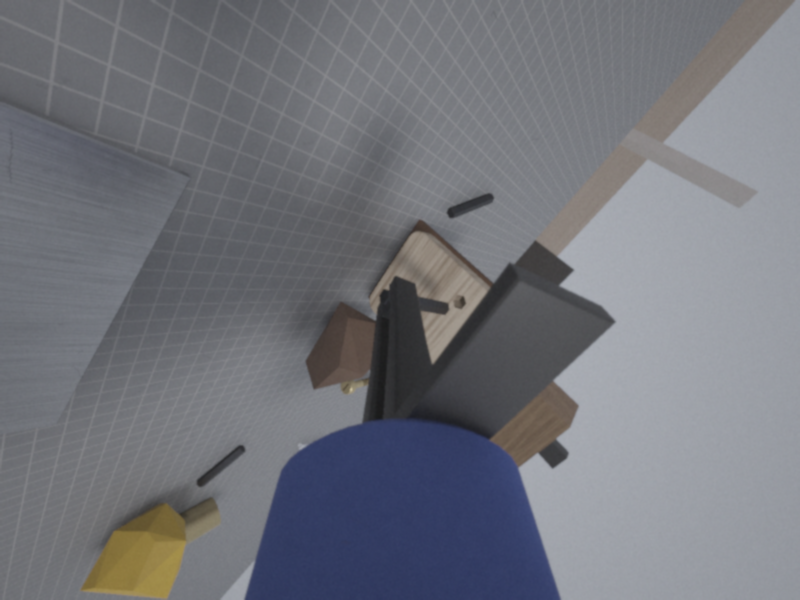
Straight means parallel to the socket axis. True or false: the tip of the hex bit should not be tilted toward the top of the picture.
False
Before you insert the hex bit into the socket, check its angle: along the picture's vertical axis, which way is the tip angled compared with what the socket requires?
Down
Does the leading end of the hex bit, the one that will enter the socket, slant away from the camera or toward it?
toward
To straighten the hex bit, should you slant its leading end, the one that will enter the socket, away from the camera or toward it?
away
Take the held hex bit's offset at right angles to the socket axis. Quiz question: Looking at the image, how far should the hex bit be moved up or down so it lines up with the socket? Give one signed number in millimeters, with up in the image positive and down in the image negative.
+2.7 mm
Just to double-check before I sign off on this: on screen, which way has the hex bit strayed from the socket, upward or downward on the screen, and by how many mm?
Downward, 2.7 mm
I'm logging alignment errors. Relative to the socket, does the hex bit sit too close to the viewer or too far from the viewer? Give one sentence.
It sits too far from the viewer.
